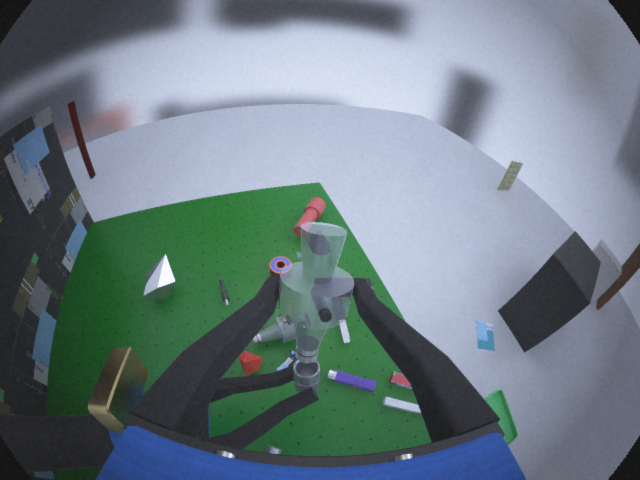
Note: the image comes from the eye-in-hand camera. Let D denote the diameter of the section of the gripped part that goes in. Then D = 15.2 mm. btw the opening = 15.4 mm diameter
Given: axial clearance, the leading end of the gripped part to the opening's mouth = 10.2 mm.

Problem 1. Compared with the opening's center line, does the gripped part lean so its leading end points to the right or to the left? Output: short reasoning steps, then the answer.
Leading end at (306, 355)
50 mm back along its center line: (314, 296)
If it were straight, that would be at (305, 297)
The difference has a component of 9.2 px to the right
At about 1.76 px/mm, that's 9.2 / 1.76 = 5.2 mm
Its rear end leans asin(5.2 / 50) = 6° that way, so its leading end points to the left
So: Left

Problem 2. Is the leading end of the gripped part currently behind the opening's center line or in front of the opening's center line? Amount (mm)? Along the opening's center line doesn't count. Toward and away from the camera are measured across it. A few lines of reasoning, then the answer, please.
Leading end at (306, 355), opening at (306, 366)
Gap along the axis ≈ 10.2 mm
Pushed straight in, it lands at (306, 364)
Its miss has a component of 2.2 px away from the viewer
Scale that way ≈ 1.05 px/mm
Offset = 2.2 / 1.05 = 2.1 mm
So: 2.1 mm behind

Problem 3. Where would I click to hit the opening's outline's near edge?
(306, 375)

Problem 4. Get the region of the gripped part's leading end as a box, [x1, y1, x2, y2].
[295, 348, 316, 363]

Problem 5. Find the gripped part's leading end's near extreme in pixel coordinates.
(306, 363)

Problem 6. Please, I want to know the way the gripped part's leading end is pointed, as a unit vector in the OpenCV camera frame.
[-0.13, 0.94, 0.31]

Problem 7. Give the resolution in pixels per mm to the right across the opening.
1.4

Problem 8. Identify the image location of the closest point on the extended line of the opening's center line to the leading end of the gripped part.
(306, 358)
